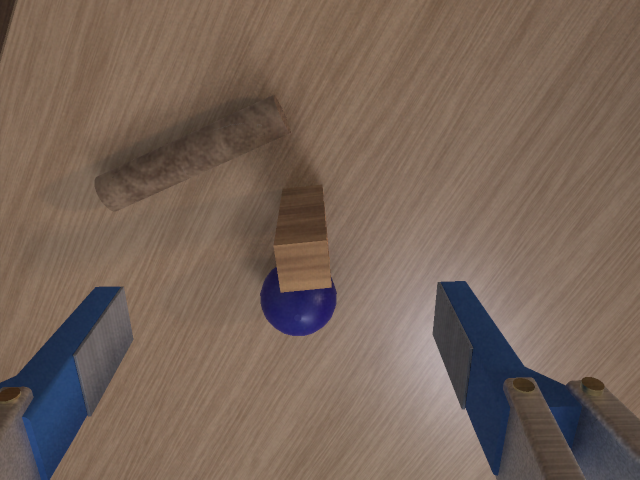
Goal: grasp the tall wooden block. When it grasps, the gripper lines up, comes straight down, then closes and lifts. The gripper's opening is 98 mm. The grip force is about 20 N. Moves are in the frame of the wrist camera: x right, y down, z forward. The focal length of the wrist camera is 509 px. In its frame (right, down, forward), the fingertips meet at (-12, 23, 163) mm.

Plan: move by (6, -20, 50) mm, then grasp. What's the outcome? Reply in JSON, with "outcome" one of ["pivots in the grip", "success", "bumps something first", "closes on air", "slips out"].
{"outcome": "closes on air"}
